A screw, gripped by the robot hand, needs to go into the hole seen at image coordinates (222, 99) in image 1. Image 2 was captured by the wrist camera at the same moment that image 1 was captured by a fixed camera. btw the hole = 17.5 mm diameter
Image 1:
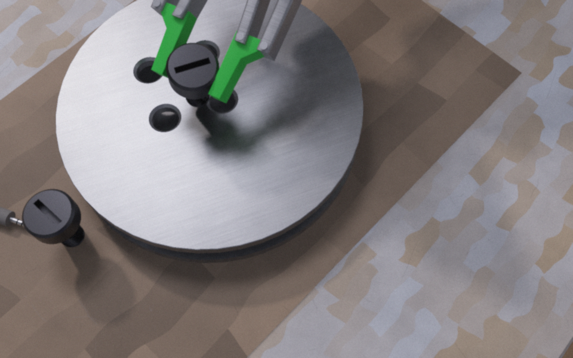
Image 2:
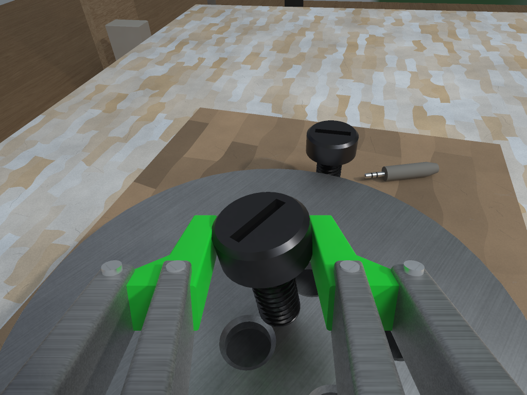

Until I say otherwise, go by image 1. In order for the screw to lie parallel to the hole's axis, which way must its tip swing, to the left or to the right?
Right
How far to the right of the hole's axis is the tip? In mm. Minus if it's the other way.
-14.9
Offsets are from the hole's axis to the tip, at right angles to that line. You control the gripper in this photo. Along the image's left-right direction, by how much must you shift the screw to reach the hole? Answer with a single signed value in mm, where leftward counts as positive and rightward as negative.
-14.9 mm
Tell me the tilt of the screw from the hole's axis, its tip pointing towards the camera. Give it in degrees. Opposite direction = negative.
-9
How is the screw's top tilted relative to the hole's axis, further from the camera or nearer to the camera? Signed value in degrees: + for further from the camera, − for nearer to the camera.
-9
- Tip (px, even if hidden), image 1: [197, 96]
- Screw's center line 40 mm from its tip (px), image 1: [193, 69]
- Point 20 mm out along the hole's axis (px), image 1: [218, 83]
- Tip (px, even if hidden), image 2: [279, 309]
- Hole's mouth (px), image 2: [247, 340]
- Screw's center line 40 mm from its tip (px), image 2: [261, 232]
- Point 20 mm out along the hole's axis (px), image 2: [243, 313]
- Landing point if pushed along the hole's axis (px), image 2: [280, 319]
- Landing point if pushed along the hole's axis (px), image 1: [199, 102]
